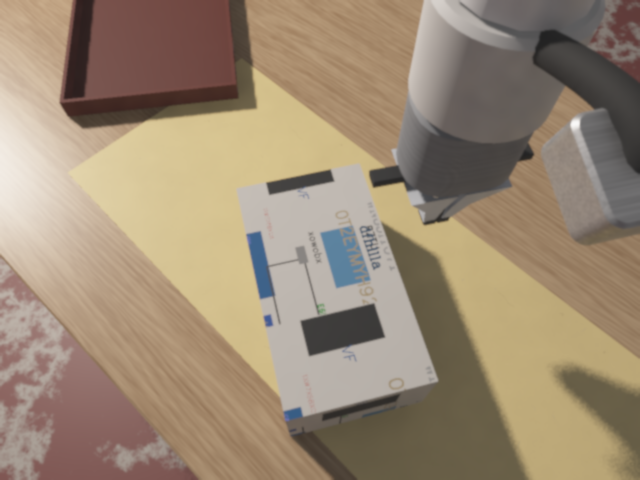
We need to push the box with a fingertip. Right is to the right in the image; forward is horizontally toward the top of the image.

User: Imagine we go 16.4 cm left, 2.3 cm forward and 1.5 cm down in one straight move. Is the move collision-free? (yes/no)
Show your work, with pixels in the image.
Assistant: Path of the gripper's tip: (433, 215) to (204, 198)
Height above the table: 9.5 cm to 8.0 cm
Nothing is in the way.
Answer: yes
